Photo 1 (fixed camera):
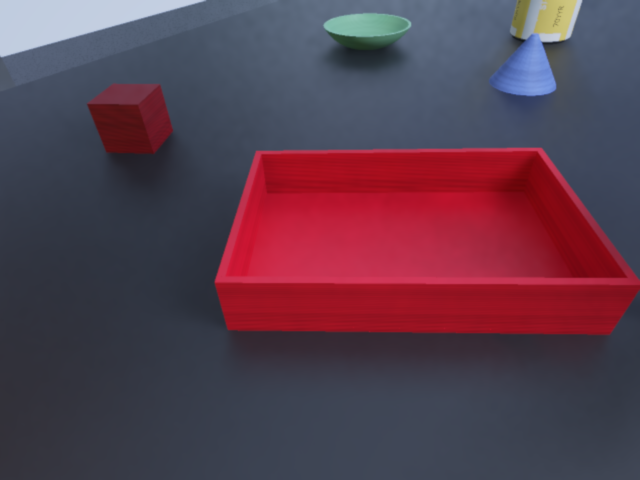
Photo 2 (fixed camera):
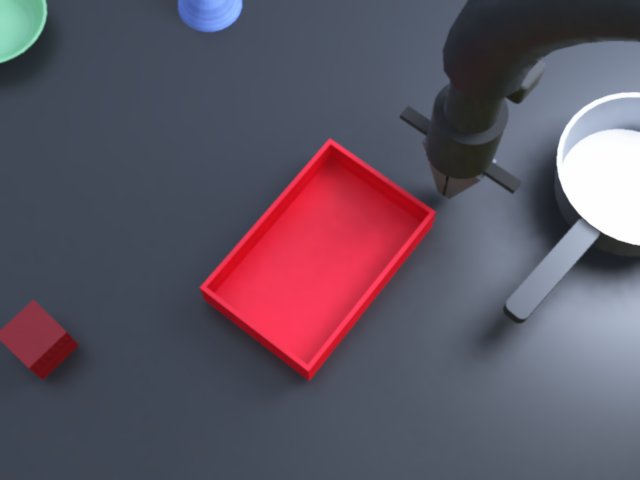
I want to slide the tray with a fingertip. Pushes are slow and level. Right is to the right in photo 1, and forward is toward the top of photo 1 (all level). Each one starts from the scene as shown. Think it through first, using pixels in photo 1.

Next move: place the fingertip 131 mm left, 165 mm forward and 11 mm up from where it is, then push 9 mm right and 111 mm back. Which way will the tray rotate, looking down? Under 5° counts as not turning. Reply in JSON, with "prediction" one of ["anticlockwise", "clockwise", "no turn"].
Center of mass: (403, 236)
Path: (374, 134) to (410, 226)
Looking along the push, its line passes 2 mm left of the center of mass.
That leaves almost no lever to turn it.
Answer: {"prediction": "no turn"}

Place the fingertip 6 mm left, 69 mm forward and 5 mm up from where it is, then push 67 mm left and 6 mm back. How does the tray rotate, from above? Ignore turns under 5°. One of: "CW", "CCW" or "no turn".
Center of mass: (403, 236)
Path: (601, 211) to (490, 221)
Looking along the push, its line passes 1 mm right of the center of mass.
That leaves almost no lever to turn it.
Answer: no turn

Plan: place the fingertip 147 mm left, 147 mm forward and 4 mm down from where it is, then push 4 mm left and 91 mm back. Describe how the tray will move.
Center of mass: (403, 236)
Path: (354, 163) to (357, 242)
Looking along the push, its line passes 26 mm right of the center of mass.
Pushing on the right turns it counterclockwise.
Answer: It slides, and turns counterclockwise by about 20° (seen from above).
